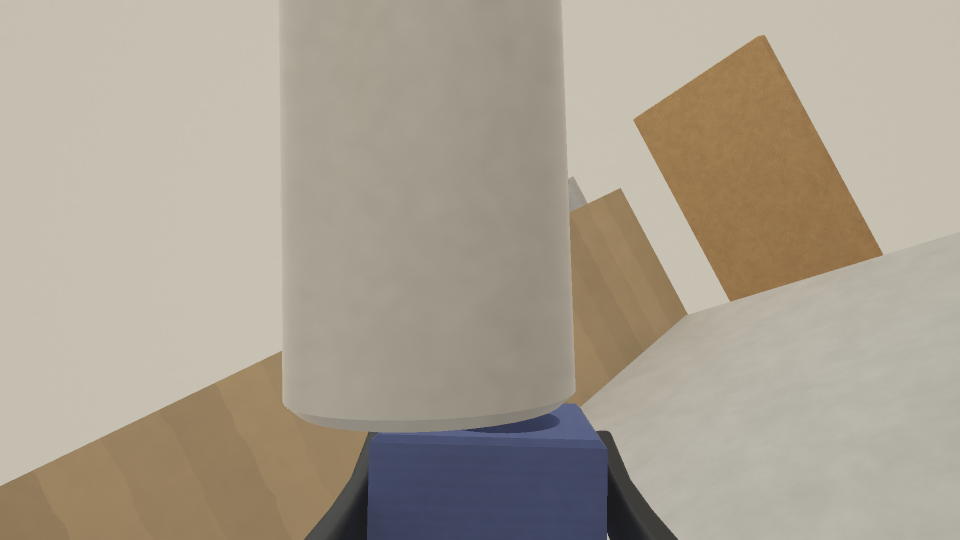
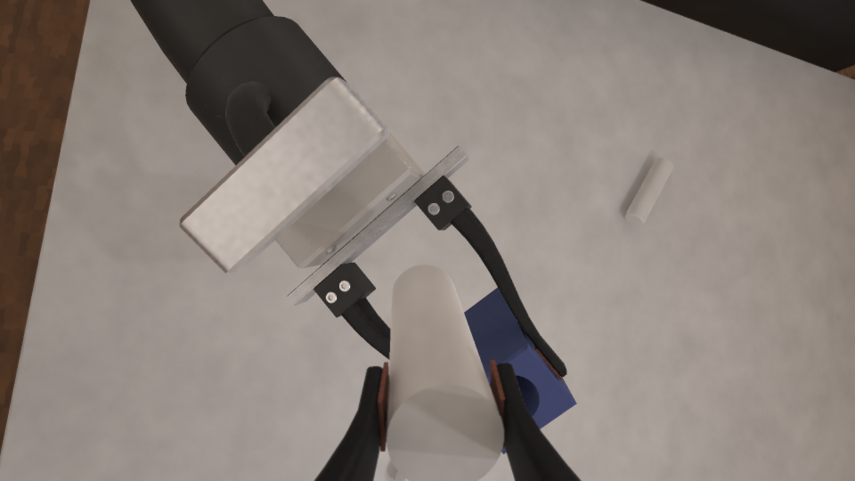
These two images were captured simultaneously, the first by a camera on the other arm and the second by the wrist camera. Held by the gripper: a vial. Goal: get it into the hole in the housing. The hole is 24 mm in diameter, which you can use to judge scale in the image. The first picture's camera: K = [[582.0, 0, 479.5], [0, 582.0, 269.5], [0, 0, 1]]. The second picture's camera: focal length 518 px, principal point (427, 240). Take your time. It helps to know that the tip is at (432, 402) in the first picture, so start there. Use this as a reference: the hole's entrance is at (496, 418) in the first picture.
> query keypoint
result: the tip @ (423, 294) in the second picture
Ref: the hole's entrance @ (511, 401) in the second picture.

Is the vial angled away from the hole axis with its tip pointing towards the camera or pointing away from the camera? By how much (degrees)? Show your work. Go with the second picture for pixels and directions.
If it were straight, the vial would be seen about 20° from end-on
It's seen about 18° from end-on
Its rear end leans 20 - 18 = 2° towards the camera, so its tip points away from the camera
So: Away, 2 degrees
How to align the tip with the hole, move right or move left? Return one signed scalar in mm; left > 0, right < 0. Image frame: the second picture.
-24.1
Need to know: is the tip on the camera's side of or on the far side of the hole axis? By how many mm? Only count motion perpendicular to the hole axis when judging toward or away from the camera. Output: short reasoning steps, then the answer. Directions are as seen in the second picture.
The second picture: tip at (423, 294), hole at (511, 401)
The first picture: tip at (432, 402), hole at (496, 418)
Let g be the gap along the axis, d the offset away from the second picture's camera, and s the offset to the right in the second picture
s ≈ -24.1 mm
In the second picture it looks -44.3 mm out along the axis: 0.54 g + 0.84 d + 0.08 s = -44.3
In the first picture it looks 1.1 mm out along the axis: 0.98 g + 0.18 d + 0.09 s = 1.1
Solving: g = 14.3 mm, d = -59.6 mm
So: Camera's side, 59.6 mm
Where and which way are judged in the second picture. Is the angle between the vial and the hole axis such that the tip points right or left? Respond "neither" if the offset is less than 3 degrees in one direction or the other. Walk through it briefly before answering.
Tip at (423, 294)
50 mm back along its center line: (432, 351)
If it were straight, that would be at (426, 357)
The difference has a component of 7.0 px right
At about 3.64 px/mm, that's 7.0 / 3.64 = 1.9 mm
Its rear end leans asin(1.9 / 50) = 2° that way, so its tip points left
So: neither
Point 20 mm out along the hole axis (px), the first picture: (498, 313)
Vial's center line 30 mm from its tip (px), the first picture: (423, 45)
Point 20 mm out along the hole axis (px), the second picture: (520, 429)
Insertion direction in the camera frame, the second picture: [-0.02, -0.24, 0.97]
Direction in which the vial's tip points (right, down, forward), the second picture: [-0.05, -0.21, 0.98]
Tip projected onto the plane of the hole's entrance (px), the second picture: (423, 282)
